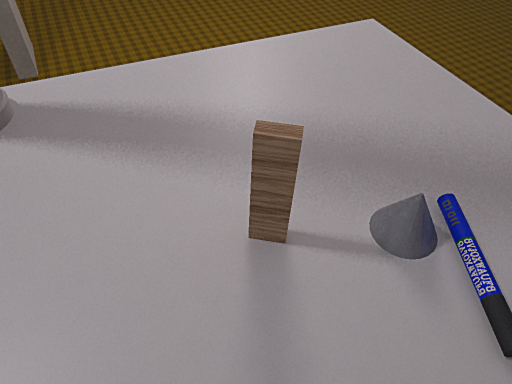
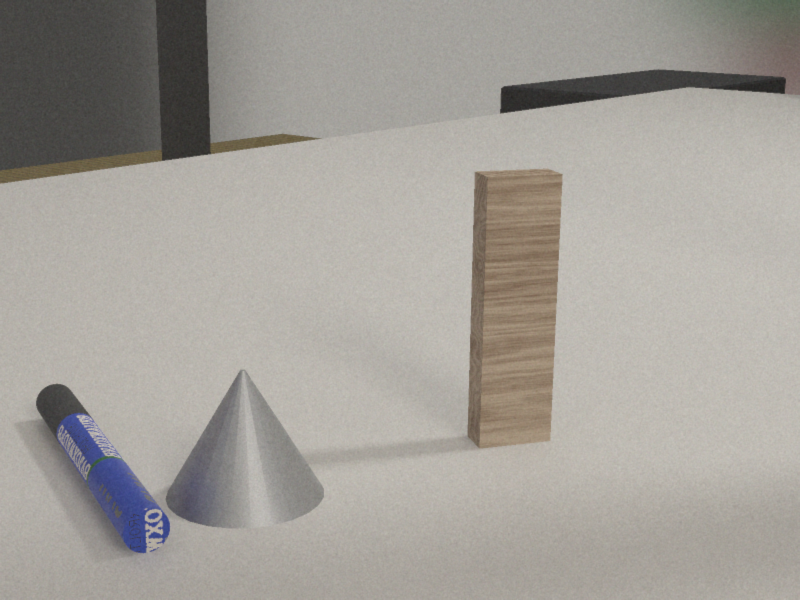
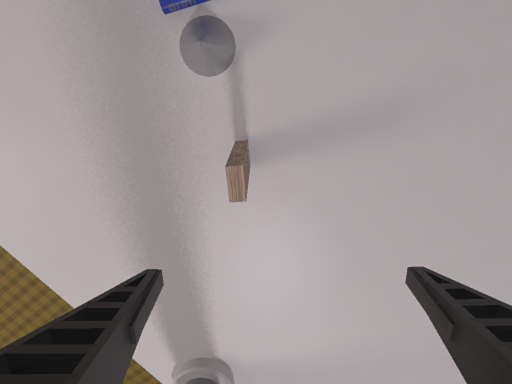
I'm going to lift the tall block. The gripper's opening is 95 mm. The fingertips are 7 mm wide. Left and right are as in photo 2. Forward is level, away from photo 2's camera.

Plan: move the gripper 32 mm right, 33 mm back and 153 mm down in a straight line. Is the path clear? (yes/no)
yes
